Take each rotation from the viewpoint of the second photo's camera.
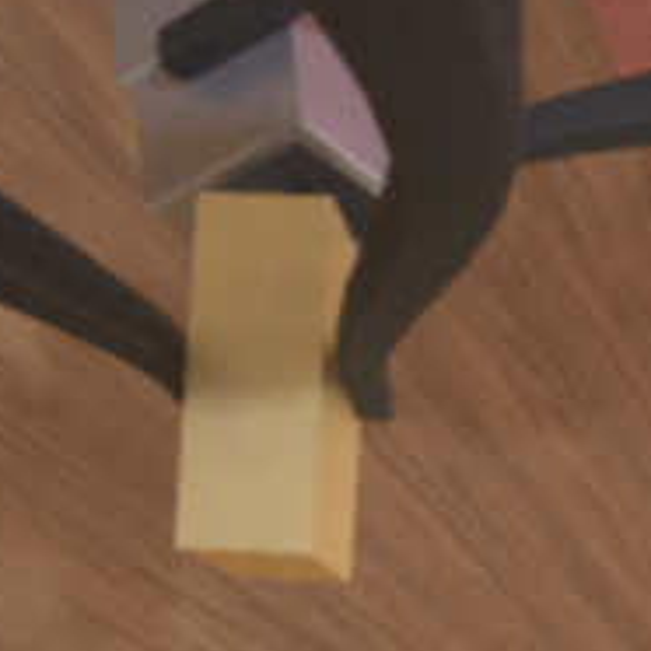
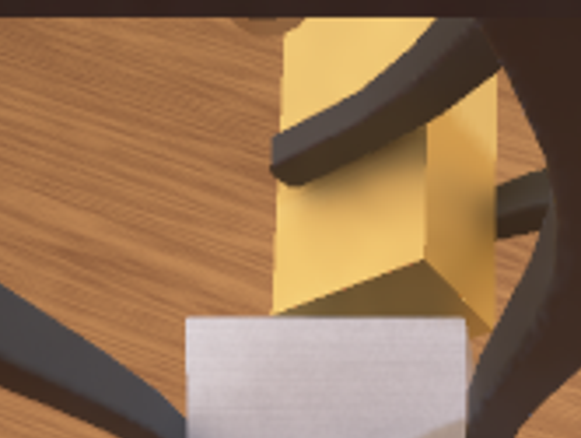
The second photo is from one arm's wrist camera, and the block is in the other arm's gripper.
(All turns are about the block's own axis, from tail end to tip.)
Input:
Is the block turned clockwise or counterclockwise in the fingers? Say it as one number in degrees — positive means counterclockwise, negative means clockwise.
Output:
-4
